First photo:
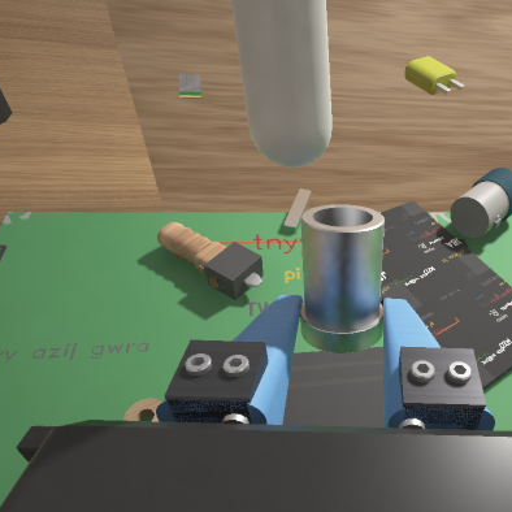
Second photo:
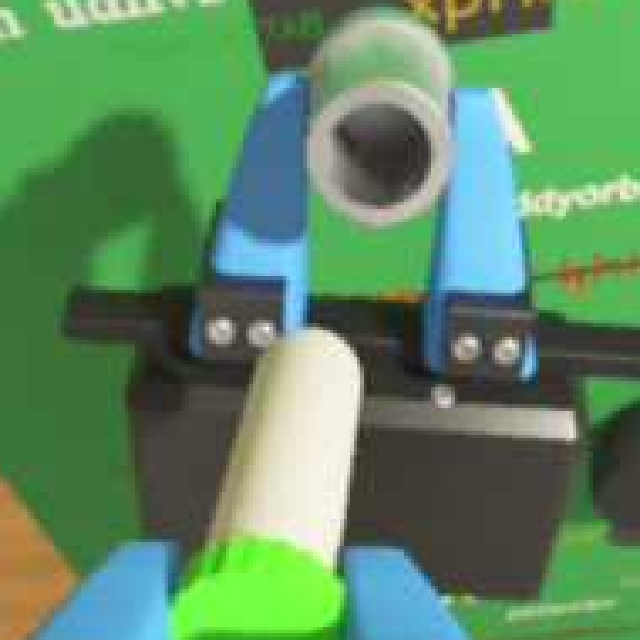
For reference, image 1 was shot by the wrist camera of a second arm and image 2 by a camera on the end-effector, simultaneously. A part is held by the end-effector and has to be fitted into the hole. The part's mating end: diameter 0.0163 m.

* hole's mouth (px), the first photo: x=342, y=216
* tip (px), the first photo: x=294, y=166
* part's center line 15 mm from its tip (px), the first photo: x=287, y=84
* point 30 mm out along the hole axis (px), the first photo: x=343, y=98
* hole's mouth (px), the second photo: x=379, y=156
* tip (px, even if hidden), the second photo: x=313, y=356
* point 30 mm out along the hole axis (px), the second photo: x=377, y=234
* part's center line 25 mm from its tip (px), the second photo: x=295, y=442
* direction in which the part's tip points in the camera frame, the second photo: [0.07, -0.62, 0.78]
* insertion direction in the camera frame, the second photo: [0.02, -0.63, 0.78]
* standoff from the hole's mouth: 19 mm
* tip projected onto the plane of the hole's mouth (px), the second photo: x=319, y=302
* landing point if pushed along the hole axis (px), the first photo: x=298, y=251
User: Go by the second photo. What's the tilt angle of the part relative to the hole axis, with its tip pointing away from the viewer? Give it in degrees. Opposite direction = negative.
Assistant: 0
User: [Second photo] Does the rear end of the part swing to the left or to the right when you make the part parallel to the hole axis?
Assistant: right
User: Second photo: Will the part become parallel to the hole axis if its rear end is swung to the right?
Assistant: yes
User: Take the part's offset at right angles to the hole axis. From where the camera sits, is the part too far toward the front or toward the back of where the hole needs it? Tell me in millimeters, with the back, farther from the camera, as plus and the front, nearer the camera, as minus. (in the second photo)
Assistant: +26 mm
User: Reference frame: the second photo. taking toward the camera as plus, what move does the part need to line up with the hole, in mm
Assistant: +26 mm
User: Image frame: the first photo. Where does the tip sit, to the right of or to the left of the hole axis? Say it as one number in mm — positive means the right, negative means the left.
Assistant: -11
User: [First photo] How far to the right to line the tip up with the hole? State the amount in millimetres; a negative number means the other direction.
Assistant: 11
